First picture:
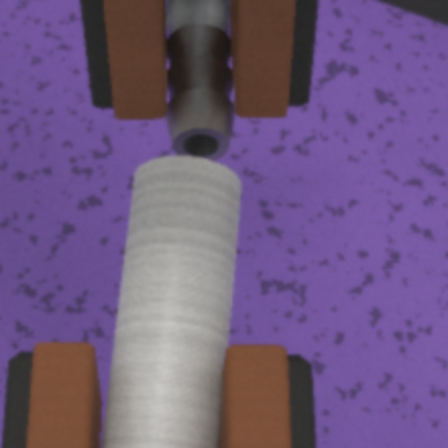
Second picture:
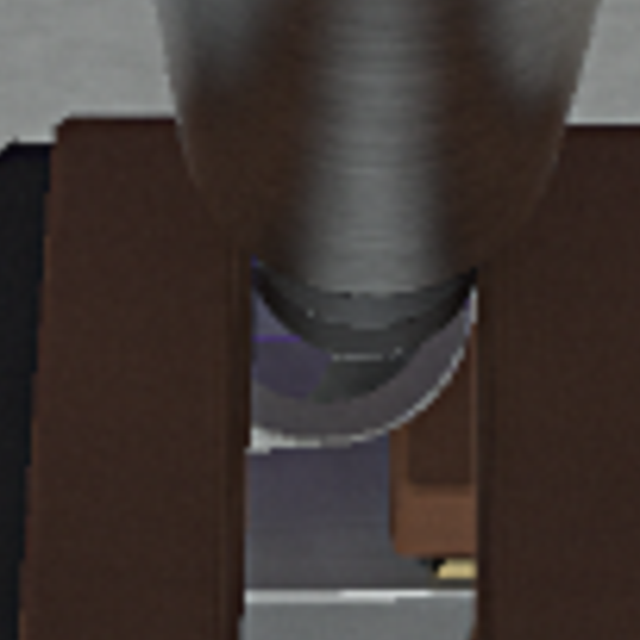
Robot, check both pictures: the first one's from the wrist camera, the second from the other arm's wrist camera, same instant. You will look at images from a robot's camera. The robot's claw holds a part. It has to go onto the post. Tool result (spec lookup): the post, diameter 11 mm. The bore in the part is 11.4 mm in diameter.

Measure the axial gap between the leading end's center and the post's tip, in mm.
6.0 mm
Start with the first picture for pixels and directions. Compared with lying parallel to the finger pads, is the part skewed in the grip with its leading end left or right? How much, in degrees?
Right, 5 degrees
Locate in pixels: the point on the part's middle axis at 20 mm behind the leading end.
(174, 308)
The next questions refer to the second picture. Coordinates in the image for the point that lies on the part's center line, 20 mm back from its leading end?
(290, 312)
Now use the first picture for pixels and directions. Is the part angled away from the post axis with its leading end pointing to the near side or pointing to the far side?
Near side
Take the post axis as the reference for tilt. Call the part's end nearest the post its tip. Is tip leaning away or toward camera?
toward
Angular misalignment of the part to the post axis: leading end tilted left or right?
Right
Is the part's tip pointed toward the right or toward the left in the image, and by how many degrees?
Toward the right, 6°
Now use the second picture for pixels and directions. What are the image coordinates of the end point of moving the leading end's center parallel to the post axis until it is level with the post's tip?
(322, 264)
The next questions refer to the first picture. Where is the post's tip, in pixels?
(201, 145)
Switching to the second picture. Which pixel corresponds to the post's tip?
(363, 275)
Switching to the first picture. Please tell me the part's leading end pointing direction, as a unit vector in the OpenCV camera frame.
[0.11, -0.97, 0.23]
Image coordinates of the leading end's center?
(188, 179)
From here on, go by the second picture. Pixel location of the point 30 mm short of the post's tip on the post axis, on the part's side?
(357, 392)
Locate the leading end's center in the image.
(322, 291)
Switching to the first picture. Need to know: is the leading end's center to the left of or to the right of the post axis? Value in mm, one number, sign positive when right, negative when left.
-2.0
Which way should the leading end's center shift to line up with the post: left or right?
Right
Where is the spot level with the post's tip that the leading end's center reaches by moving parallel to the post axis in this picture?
(187, 147)
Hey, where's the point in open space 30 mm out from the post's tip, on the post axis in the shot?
(203, 323)
